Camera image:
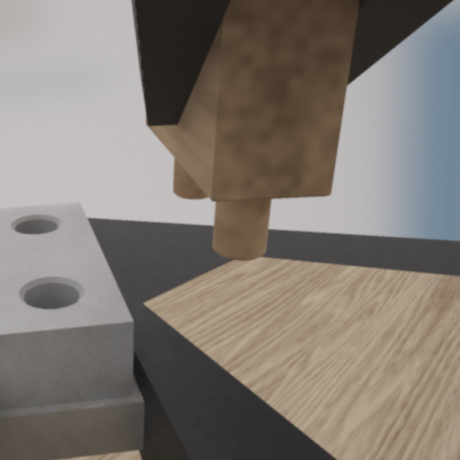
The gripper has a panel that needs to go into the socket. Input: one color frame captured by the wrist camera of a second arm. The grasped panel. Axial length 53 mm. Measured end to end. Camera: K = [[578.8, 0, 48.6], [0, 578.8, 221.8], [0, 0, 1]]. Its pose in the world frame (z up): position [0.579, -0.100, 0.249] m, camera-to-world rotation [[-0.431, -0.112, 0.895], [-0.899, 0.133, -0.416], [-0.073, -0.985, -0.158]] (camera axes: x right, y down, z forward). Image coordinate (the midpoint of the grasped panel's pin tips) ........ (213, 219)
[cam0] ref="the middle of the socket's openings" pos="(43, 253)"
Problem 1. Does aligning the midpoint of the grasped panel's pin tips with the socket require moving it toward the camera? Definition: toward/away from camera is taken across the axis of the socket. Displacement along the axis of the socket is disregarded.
yes
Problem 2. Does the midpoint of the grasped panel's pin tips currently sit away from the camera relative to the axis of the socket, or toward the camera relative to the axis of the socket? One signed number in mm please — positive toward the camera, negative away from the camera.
-8
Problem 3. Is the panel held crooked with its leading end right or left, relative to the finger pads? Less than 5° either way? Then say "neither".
neither
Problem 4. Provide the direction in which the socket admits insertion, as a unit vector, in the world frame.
[0.22, -0.08, -0.97]
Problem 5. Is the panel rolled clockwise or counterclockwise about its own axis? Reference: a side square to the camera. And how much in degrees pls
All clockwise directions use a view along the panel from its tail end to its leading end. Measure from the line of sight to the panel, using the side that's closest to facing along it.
counterclockwise, 18°
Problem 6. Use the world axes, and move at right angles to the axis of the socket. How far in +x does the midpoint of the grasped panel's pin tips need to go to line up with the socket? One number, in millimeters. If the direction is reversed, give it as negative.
12
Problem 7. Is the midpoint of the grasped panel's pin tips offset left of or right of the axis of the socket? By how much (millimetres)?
right, 32 mm
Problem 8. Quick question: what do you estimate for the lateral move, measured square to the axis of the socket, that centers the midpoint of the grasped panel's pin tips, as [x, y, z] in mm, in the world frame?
[11.6, 31.1, 0.1]
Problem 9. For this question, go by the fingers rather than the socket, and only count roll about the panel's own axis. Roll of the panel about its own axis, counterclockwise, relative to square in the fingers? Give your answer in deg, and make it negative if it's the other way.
0
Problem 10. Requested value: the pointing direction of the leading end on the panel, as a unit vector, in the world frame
[0.21, -0.07, -0.98]
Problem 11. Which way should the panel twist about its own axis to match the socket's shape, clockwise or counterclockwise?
counterclockwise
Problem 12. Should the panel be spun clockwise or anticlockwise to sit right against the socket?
anticlockwise
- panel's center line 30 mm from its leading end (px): (224, 58)
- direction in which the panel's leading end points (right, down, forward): [0.04, 0.93, 0.37]
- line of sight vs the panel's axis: 69°
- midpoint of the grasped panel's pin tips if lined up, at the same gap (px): (41, 233)
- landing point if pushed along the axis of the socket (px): (211, 239)
